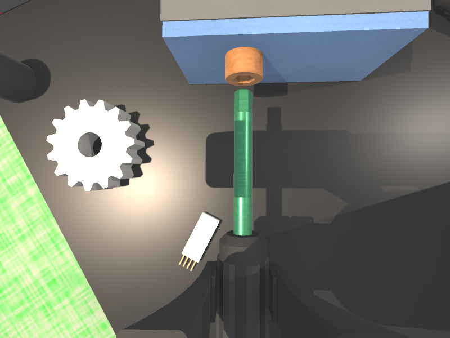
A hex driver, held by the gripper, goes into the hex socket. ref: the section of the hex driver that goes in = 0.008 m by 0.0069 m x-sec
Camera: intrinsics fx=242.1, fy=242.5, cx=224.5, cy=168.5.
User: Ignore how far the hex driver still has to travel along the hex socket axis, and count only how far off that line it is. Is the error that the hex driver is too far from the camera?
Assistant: No
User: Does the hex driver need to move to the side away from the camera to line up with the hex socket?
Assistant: Yes
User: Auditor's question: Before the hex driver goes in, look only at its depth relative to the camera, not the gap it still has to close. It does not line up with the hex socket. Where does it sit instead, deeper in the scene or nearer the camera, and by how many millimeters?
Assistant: Nearer the camera, 4.7 mm
